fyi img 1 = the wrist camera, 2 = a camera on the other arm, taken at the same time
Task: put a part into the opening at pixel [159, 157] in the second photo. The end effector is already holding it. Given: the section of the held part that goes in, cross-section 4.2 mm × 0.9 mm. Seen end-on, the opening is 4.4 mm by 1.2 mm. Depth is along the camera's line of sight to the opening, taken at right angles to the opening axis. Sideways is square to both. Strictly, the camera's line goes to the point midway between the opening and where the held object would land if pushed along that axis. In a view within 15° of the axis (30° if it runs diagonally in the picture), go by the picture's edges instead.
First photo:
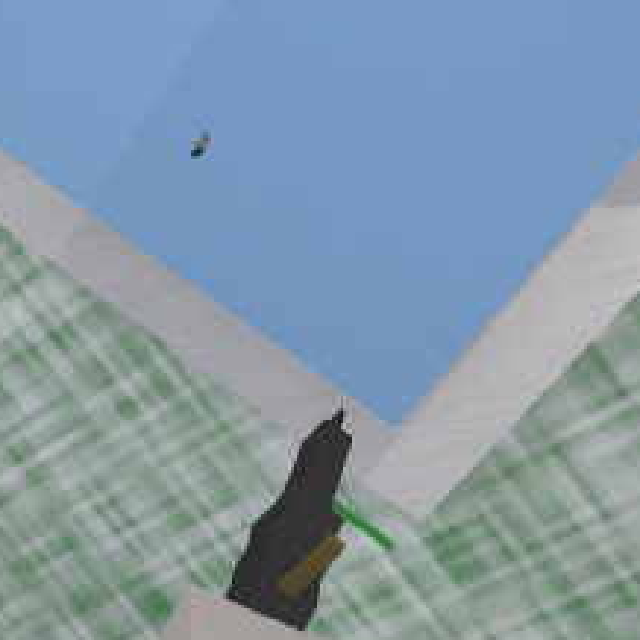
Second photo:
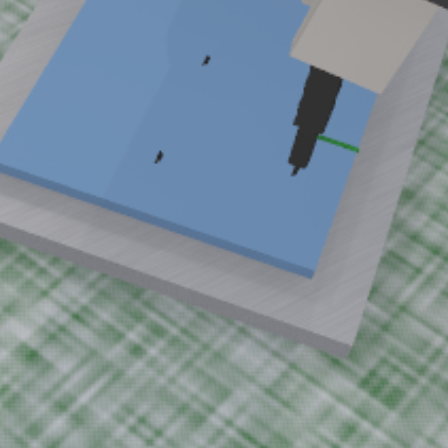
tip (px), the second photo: (296, 170)
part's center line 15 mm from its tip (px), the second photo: (310, 124)
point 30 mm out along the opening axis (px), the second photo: (177, 61)
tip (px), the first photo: (335, 419)
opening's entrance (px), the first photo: (201, 145)

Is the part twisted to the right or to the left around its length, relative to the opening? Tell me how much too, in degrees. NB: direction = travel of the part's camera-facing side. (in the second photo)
1.4 deg left

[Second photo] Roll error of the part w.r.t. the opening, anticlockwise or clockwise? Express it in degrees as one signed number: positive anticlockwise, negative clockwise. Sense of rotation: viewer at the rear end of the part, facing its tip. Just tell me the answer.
-1.4
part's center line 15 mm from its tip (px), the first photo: (304, 503)

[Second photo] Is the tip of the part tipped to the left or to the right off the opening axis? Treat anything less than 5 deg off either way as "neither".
neither
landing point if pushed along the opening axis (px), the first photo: (360, 339)

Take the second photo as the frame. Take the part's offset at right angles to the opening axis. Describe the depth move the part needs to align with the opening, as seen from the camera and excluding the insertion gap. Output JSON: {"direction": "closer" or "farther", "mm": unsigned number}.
{"direction": "farther", "mm": 13.4}

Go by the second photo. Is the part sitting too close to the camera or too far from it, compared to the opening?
Too close
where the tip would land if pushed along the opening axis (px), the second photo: (276, 230)
